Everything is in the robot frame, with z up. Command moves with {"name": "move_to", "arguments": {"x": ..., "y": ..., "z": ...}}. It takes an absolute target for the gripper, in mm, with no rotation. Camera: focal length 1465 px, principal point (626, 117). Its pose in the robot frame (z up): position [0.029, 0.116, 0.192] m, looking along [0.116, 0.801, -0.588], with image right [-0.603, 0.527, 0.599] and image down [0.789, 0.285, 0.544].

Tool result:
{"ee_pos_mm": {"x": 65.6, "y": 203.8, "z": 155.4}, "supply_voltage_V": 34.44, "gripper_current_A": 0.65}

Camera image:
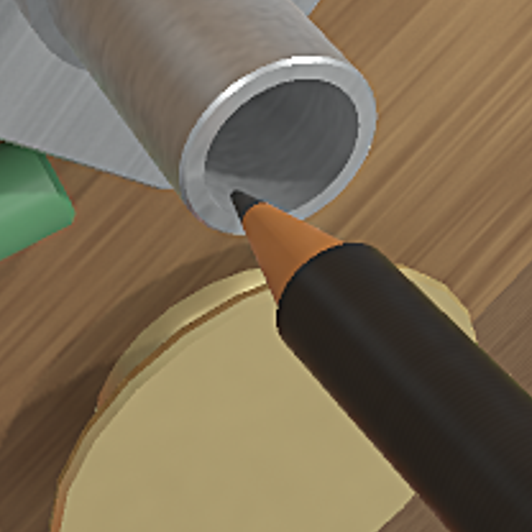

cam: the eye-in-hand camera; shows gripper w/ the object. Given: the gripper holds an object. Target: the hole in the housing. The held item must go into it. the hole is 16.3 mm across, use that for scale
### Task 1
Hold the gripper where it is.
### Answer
{"name": "move_to", "arguments": {"x": 65.6, "y": 203.8, "z": 155.4}}
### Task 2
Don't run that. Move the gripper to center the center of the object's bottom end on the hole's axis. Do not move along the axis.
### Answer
{"name": "move_to", "arguments": {"x": 60.4, "y": 207.0, "z": 155.4}}
